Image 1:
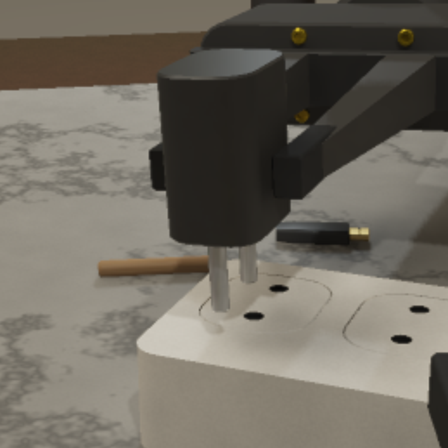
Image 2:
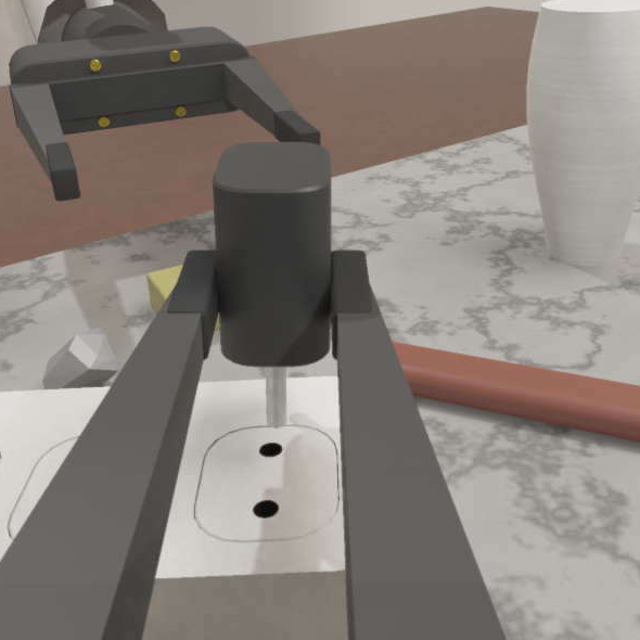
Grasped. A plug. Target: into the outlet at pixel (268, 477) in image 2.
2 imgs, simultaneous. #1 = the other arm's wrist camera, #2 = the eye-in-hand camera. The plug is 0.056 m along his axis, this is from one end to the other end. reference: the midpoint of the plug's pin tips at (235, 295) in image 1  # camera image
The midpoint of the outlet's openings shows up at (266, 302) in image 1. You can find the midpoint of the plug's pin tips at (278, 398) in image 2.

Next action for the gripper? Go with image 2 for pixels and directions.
Tilt the plug's tail end 3 deg left, pivoting on its tip. Shift the plug 4 mm left and 17 mm toward the camera. Then slide it straight in.
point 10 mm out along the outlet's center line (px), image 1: (267, 265)
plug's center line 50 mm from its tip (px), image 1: (223, 89)
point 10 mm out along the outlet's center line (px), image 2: (264, 439)
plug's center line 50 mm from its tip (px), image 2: (274, 192)
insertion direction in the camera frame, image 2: [0.06, 0.93, 0.37]
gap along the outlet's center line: 8 mm
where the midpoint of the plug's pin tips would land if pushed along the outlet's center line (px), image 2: (281, 429)
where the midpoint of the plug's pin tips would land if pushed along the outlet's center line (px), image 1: (235, 326)

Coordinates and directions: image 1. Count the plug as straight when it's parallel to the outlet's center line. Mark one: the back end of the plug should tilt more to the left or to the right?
right

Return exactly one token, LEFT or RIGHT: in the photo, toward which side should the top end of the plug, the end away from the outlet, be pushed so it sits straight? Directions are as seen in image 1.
RIGHT
